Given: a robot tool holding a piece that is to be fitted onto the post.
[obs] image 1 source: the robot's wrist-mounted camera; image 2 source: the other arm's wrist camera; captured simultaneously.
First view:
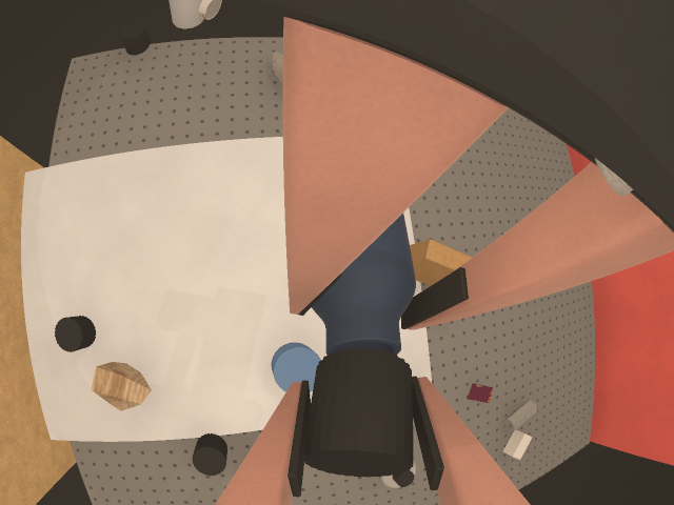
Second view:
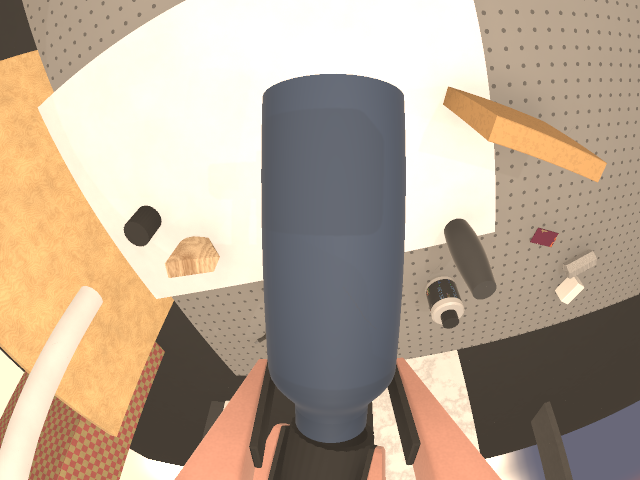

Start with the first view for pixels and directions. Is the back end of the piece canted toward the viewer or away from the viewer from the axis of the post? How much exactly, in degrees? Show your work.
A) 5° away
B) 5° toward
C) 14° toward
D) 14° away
If it were straight, the piece would be seen about 74° from end-on
It's seen about 60° from end-on
Its back end leans 74 - 60 = 14° toward the viewer, so its leading end points away from the viewer
So: C

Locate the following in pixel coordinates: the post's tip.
(363, 353)

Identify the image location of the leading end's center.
(363, 374)

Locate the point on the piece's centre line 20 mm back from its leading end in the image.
(360, 429)

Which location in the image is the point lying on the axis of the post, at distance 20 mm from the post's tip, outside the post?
(366, 411)

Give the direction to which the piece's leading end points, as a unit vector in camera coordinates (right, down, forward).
[0.10, -0.64, 0.77]

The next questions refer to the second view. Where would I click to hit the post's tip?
(331, 420)

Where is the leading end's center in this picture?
(333, 428)

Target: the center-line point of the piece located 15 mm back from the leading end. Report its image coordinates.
(325, 458)

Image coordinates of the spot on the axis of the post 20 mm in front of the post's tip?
(330, 457)

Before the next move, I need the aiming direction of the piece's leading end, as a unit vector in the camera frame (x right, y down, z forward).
[0.18, -0.98, 0.05]

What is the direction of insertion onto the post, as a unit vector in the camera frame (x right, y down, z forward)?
[0.00, -0.99, -0.13]

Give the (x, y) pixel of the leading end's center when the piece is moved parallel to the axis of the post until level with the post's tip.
(333, 415)

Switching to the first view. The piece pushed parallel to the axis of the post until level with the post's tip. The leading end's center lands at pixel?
(363, 356)

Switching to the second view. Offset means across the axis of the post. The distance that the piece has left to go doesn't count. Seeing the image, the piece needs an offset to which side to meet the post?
The left

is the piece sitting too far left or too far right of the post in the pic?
too far right

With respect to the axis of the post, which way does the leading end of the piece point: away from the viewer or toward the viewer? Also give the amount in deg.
11° away
